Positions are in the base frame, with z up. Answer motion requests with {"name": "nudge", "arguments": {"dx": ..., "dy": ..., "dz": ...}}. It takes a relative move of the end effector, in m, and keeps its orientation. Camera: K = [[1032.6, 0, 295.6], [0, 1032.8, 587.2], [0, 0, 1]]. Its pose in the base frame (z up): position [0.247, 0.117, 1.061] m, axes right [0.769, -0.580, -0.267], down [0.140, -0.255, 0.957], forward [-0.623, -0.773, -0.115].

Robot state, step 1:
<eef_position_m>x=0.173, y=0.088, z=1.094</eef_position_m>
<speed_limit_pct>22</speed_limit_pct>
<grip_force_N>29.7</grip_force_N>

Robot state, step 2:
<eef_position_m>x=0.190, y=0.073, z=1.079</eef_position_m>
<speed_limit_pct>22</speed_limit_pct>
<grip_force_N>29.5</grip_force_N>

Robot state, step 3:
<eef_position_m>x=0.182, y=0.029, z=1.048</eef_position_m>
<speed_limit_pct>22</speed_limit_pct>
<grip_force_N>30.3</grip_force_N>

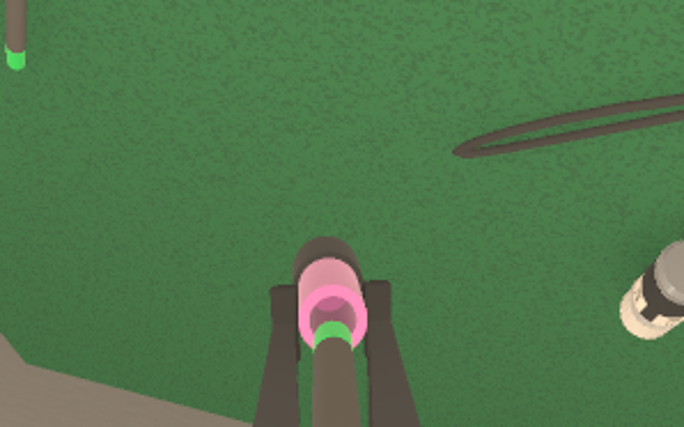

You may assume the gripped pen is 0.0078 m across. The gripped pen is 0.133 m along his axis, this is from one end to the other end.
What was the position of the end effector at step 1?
x=0.173, y=0.088, z=1.094
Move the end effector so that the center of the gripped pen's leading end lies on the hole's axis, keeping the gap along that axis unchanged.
{"name": "nudge", "arguments": {"dx": 0.000, "dy": -0.001, "dz": 0.001}}
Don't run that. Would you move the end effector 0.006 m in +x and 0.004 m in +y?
{"name": "nudge", "arguments": {"dx": 0.006, "dy": 0.004, "dz": 0.000}}
